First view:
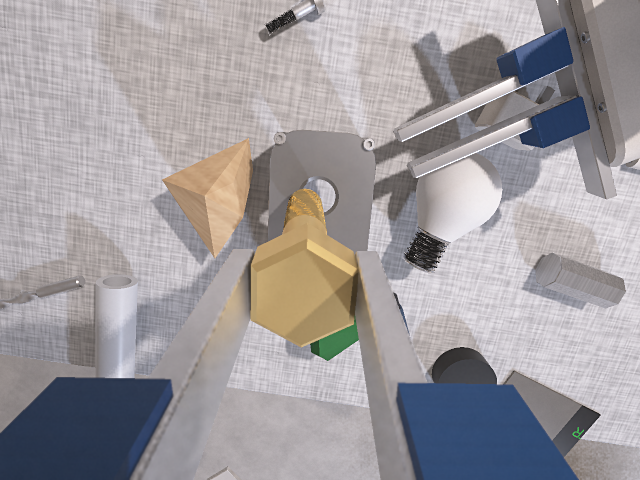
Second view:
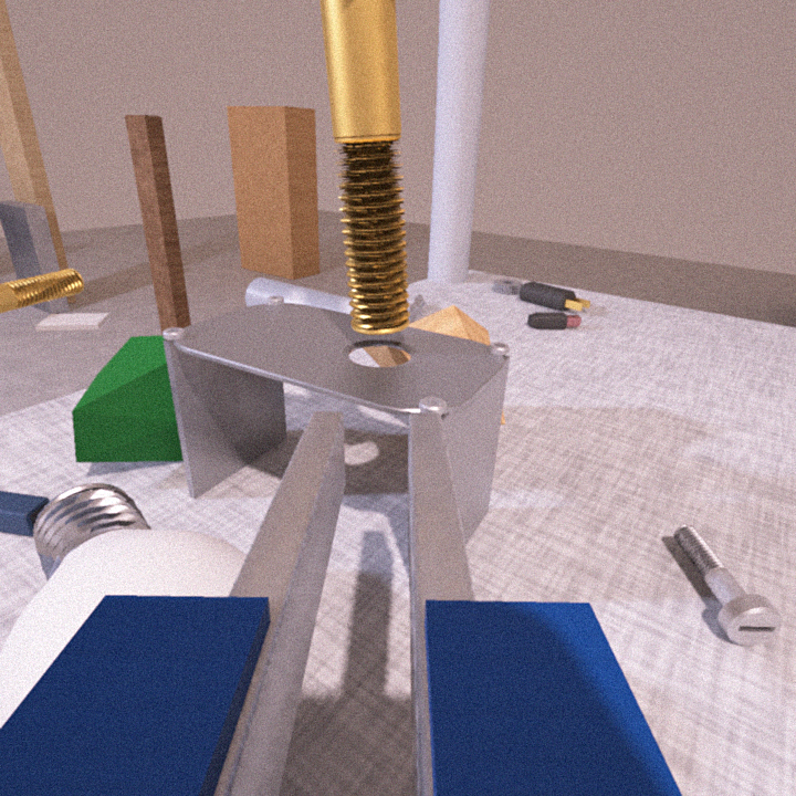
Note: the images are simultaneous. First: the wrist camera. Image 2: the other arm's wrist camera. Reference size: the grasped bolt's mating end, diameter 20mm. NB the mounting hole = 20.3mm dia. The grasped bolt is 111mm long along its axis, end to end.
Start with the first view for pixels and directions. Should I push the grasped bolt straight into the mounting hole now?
No. Swing the grasped bolt's rear end 3° left and 5° toward the top of the picture, pivoting on its tip. Move the grasped bolt 8 mm right and 4 mm toward the top of the picture. Then slide it straight in.

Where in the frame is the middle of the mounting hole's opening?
(318, 196)

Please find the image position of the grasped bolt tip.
(305, 205)

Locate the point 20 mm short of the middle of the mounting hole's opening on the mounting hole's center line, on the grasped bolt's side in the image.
(317, 202)

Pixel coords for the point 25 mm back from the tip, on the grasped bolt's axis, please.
(304, 217)

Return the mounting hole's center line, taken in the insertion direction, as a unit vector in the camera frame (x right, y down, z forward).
[0.01, -0.26, 0.97]

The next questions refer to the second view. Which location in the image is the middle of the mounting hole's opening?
(380, 352)

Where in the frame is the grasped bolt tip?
(380, 325)

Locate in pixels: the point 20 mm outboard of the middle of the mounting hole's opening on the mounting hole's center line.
(381, 291)

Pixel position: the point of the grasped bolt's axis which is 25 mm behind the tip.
(375, 248)

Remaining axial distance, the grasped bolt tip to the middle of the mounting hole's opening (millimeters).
6 mm

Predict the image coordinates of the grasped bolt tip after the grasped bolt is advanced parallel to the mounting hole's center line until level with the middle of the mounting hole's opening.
(380, 343)

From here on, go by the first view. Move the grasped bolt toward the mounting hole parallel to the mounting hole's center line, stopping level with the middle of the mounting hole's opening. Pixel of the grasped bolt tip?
(305, 203)
